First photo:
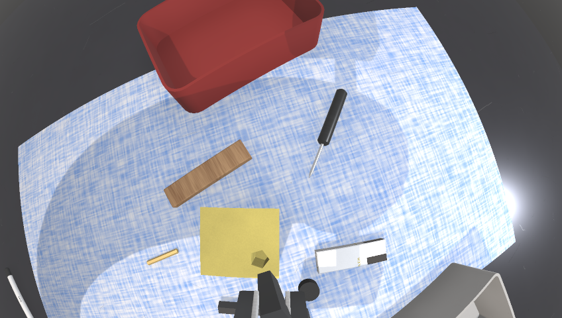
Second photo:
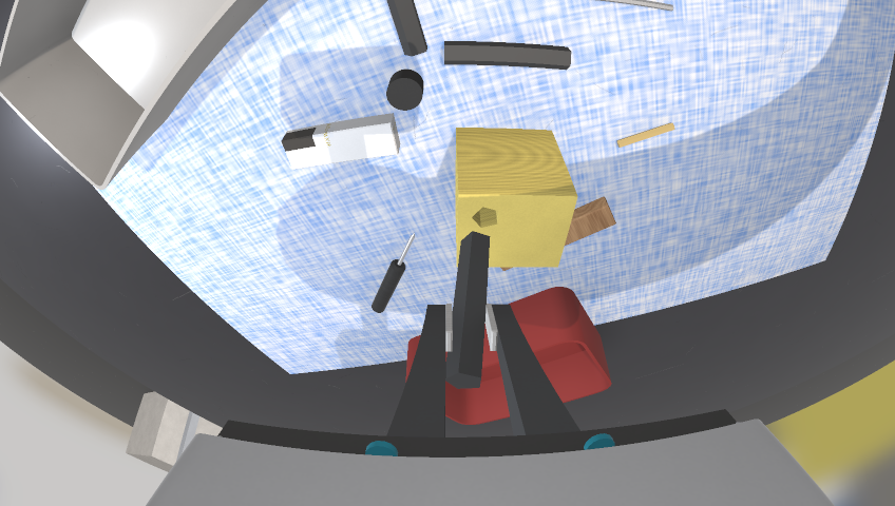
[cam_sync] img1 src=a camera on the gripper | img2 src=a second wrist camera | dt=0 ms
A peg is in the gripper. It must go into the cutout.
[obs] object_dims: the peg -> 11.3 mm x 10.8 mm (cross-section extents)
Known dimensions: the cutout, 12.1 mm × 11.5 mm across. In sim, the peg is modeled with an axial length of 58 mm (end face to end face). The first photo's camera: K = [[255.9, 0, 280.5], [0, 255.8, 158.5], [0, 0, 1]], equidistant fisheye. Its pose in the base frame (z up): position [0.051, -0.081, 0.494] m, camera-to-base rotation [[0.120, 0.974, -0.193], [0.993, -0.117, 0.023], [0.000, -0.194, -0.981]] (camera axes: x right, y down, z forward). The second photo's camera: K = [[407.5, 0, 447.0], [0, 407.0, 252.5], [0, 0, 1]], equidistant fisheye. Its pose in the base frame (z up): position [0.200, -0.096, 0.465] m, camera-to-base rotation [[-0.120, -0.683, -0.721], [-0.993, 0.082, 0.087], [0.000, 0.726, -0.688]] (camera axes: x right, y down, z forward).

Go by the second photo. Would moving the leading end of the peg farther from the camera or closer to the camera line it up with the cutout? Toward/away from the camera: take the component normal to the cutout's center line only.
farther
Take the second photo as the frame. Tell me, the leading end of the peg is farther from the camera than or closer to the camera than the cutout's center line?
closer
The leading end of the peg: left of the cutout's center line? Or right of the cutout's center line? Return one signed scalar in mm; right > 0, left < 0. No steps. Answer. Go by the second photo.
-4.8
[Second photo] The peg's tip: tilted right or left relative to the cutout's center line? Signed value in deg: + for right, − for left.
6
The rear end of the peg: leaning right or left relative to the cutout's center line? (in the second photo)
left
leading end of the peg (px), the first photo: (266, 280)
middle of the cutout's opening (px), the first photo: (259, 259)
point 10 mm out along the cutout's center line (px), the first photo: (257, 262)
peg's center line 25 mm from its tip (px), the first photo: (269, 294)
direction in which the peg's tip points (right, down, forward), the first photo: [-0.11, 0.20, 0.97]
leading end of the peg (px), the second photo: (476, 241)
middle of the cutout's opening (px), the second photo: (486, 217)
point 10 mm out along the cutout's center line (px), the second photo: (488, 233)
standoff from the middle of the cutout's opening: 22.4 mm
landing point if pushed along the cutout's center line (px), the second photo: (473, 204)
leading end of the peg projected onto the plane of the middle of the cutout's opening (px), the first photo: (268, 270)
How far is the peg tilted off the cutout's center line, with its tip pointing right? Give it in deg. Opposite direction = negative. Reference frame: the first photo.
-6
